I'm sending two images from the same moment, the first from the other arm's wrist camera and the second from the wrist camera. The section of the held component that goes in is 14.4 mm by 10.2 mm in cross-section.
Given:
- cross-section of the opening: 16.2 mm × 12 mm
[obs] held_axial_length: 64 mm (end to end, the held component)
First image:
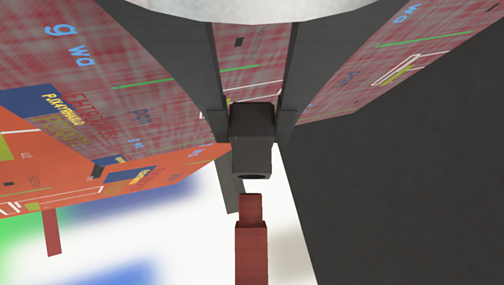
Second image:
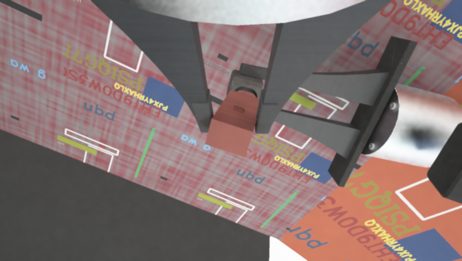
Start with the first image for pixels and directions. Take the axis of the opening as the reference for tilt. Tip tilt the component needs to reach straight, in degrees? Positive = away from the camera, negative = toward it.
+8°
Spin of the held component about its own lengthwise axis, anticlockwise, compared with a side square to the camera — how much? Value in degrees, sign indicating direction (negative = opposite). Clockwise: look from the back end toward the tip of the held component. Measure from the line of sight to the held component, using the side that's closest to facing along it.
0
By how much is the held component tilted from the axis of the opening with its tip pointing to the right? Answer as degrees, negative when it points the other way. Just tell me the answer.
-1
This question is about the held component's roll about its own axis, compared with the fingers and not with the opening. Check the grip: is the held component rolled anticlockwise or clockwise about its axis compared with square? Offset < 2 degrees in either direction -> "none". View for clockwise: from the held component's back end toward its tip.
Clockwise
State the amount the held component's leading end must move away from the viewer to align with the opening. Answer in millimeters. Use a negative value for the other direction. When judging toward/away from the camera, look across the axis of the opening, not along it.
-0.2
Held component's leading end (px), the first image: (250, 193)
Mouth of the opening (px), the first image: (251, 177)
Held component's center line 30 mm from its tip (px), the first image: (251, 265)
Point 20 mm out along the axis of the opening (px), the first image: (251, 224)
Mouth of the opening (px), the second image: (245, 96)
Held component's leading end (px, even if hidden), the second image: (245, 98)
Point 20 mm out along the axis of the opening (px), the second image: (245, 106)
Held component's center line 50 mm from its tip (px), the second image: (233, 126)
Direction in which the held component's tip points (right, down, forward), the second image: [0.16, -0.38, 0.91]
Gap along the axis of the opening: 7.2 mm
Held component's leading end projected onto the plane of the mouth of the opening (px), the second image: (245, 95)
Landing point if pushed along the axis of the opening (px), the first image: (250, 177)
